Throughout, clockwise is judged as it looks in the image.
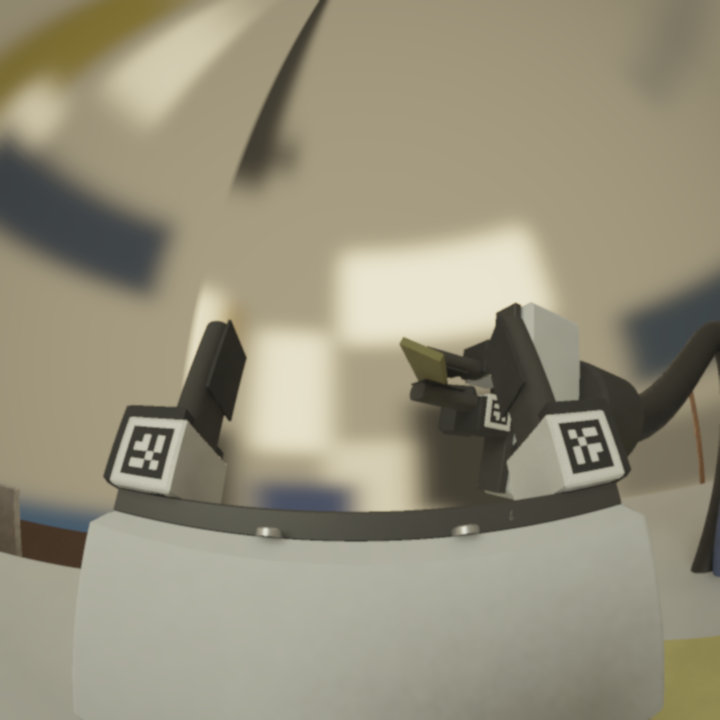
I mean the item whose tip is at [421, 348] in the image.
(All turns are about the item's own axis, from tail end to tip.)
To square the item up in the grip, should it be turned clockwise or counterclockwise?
Counterclockwise
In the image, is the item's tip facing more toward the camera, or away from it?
Toward
